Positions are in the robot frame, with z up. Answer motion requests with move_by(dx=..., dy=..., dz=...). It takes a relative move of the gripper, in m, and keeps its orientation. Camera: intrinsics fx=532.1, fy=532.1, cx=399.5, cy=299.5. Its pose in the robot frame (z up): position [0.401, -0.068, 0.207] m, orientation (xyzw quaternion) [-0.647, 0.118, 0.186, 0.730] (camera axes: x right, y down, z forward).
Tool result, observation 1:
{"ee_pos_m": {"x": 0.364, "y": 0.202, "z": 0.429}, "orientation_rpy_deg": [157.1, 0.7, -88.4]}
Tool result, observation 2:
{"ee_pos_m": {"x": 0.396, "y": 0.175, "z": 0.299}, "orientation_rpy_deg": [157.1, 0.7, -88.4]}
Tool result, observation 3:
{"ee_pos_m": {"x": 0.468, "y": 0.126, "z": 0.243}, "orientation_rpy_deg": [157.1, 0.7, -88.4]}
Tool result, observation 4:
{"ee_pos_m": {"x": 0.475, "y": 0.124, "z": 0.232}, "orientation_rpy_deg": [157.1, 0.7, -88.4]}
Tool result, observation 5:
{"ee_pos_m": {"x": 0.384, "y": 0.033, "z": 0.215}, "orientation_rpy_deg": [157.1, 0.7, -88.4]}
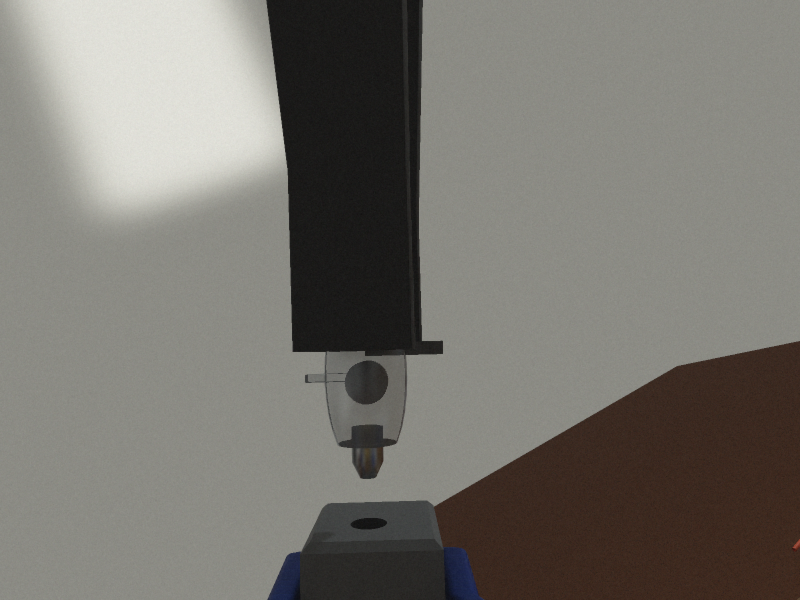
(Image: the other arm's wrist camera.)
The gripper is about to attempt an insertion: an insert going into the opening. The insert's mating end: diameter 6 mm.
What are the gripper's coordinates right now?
{"x": 0.384, "y": 0.033, "z": 0.215}
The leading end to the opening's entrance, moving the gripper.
move_by(dx=-0.003, dy=0.000, dz=-0.008)
